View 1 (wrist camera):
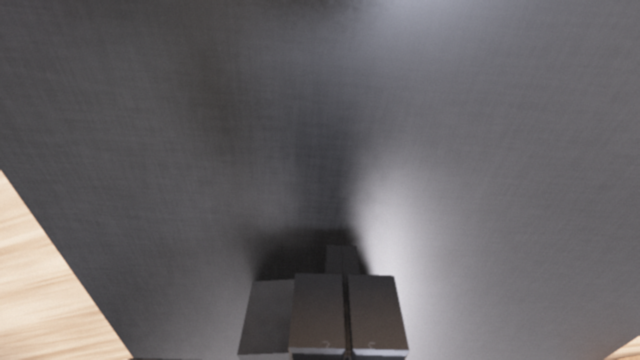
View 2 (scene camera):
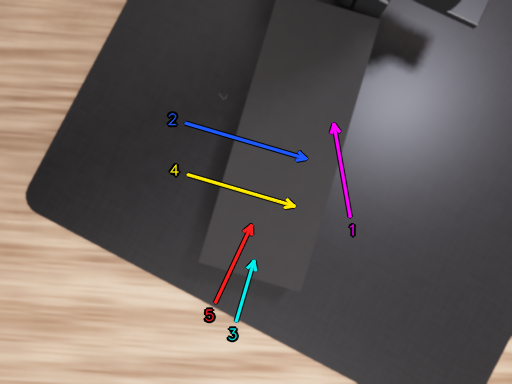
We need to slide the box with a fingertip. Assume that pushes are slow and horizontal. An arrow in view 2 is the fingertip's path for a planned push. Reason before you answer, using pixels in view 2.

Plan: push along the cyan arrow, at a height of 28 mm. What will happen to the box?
Center of mass: [287, 143]
Path: [236, 320] to [253, 261]
The line of the push goes through the center of mass.
That leaves almost no lever to turn it.
Answer: It slides along with almost no turn.
